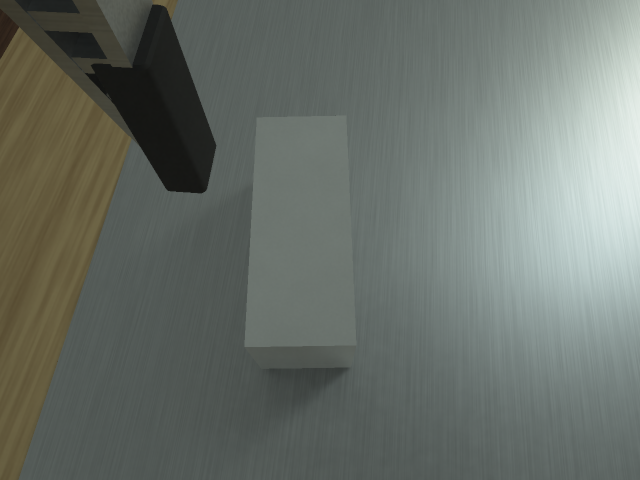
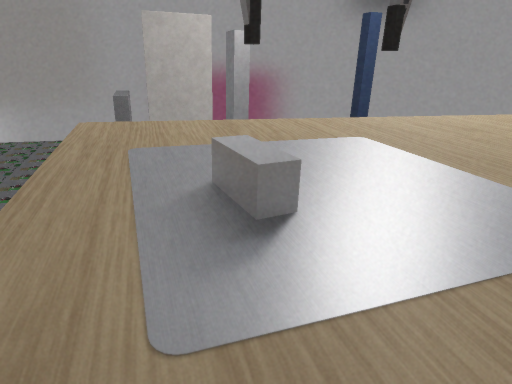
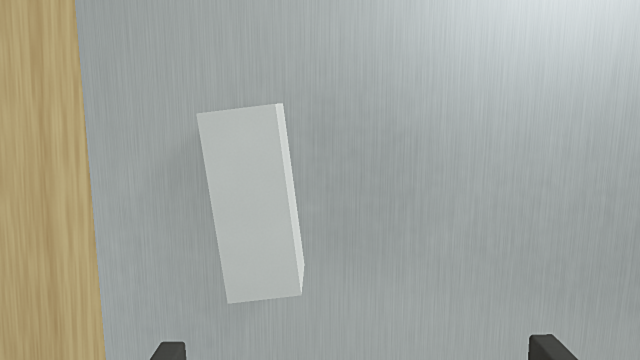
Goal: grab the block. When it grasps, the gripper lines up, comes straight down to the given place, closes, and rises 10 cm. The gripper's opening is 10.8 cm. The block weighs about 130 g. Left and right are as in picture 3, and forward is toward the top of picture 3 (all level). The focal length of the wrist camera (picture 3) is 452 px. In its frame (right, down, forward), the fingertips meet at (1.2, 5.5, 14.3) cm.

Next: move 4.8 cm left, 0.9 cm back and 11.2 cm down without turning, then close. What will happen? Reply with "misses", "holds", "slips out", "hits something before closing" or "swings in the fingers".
holds
